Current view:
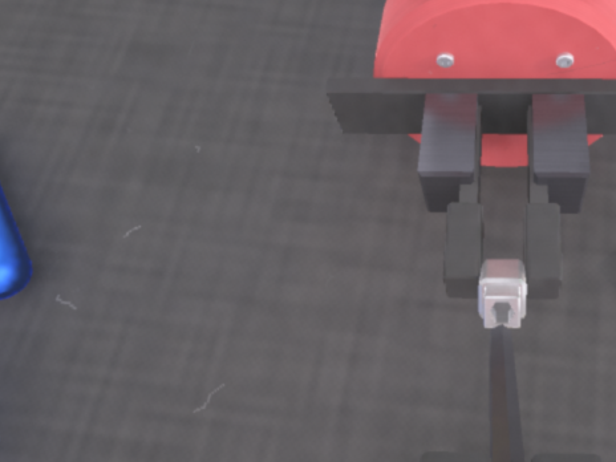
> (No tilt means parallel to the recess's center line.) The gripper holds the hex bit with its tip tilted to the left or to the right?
The tip is tilted to the left.
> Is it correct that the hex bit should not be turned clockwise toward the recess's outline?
No
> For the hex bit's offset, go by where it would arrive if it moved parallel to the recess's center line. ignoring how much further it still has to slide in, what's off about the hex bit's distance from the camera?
it's too far
